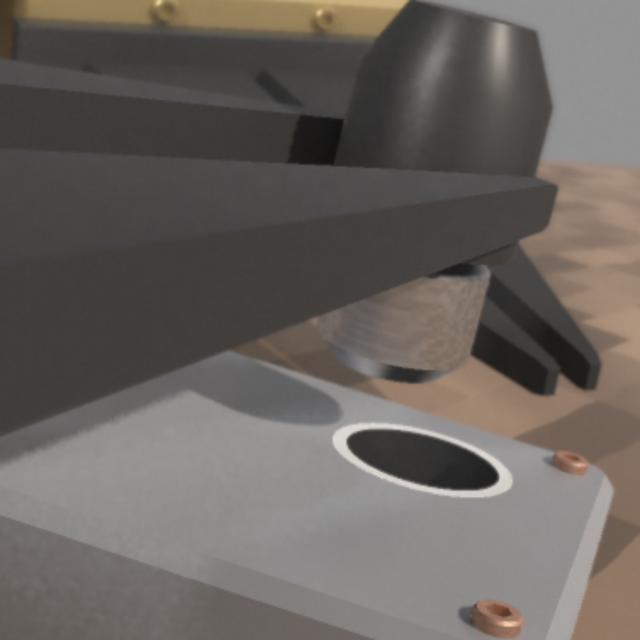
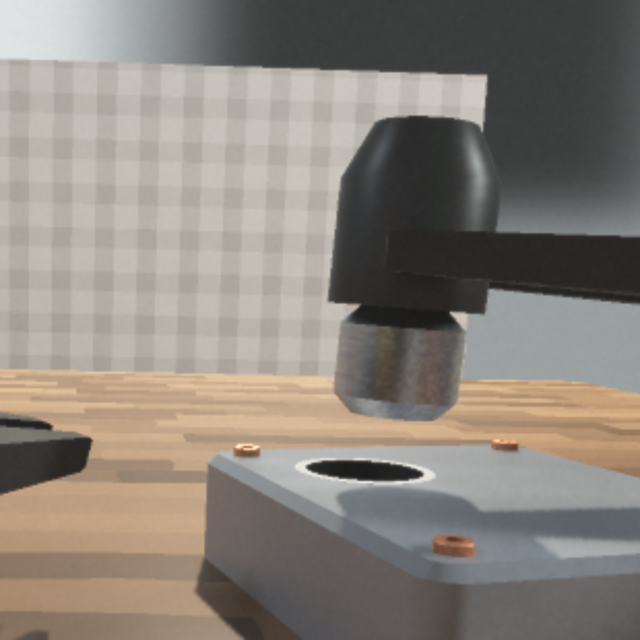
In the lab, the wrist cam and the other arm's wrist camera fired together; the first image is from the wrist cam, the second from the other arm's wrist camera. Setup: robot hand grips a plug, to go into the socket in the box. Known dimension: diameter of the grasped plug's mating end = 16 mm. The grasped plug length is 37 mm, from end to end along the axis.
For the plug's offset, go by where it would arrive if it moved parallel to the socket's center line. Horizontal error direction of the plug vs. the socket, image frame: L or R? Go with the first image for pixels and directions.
L

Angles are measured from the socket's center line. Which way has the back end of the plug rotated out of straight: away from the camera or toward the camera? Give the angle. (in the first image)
Toward the camera, 2.9°

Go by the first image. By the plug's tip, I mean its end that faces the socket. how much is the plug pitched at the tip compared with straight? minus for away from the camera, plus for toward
-2.9°

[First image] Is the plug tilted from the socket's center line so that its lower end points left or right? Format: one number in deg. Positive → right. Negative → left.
0.9
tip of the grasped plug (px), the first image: (387, 362)
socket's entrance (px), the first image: (423, 458)
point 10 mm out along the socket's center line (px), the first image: (448, 367)
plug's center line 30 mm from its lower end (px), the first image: (457, 81)
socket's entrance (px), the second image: (364, 470)
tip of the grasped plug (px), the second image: (392, 415)
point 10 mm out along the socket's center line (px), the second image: (368, 399)
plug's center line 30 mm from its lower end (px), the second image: (419, 181)
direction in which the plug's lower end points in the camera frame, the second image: [-0.08, 0.98, 0.16]
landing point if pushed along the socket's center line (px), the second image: (387, 479)
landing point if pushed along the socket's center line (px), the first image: (366, 441)
